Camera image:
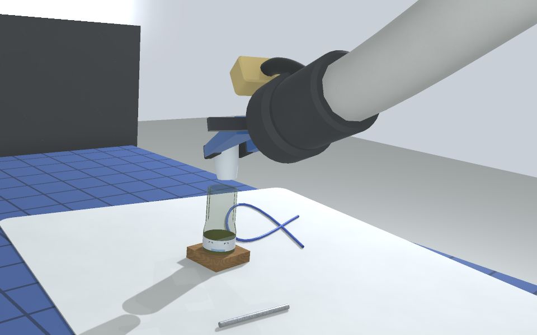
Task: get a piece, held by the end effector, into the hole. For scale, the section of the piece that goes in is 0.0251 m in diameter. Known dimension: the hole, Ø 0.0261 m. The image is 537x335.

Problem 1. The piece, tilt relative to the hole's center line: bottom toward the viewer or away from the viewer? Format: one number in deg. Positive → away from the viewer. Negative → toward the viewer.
-2
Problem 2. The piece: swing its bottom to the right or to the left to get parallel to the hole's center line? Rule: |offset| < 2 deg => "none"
Left
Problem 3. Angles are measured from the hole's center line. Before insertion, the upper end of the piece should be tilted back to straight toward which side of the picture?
Right
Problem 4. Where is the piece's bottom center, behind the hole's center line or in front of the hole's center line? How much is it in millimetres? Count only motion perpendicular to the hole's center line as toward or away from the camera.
Unclear from this view: probably between 19.0 mm in front and 3.0 mm in front. A closer look or another angle would help.
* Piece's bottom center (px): (227, 178)
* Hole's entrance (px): (222, 187)
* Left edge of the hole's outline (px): (210, 187)
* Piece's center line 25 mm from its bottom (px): (226, 153)
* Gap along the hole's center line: 12.6 mm
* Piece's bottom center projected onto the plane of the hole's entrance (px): (226, 189)
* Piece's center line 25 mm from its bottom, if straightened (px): (228, 153)
